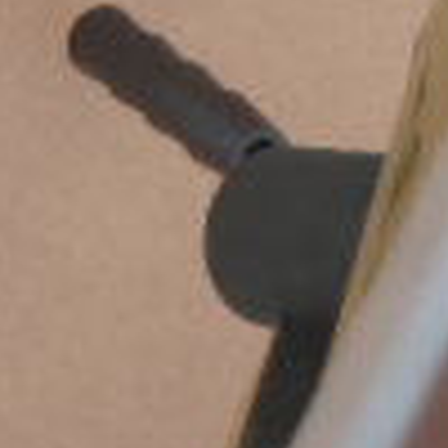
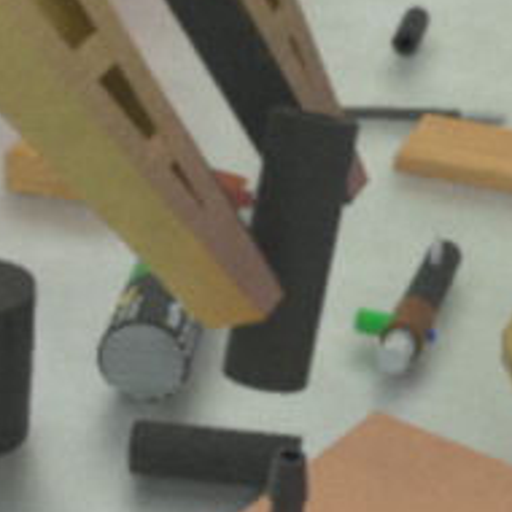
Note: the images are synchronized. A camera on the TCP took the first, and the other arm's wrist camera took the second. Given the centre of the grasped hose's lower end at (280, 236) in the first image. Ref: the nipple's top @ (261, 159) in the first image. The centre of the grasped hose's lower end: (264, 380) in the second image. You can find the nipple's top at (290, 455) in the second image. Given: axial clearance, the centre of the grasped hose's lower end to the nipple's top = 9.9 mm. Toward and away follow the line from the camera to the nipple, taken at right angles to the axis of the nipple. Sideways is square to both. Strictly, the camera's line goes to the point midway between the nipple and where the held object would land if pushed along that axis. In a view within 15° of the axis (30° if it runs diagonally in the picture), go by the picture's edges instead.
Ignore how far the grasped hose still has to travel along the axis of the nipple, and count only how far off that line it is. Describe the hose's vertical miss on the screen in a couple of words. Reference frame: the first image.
Too far down

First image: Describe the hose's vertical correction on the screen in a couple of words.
Move it up

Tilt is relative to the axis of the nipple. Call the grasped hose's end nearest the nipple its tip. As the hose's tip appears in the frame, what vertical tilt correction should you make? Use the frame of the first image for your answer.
Tip tilted up

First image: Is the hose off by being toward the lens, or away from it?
Toward the lens, 2.3 mm.
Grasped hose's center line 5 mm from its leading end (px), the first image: (328, 242)
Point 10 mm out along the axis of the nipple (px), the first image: (340, 218)
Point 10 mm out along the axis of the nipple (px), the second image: (295, 381)
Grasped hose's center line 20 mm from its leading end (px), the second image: (298, 208)
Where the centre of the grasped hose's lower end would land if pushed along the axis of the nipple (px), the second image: (259, 454)
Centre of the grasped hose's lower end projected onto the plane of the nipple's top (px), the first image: (204, 176)

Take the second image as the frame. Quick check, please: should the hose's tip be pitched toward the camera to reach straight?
No

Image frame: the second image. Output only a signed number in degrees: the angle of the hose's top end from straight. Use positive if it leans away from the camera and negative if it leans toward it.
15
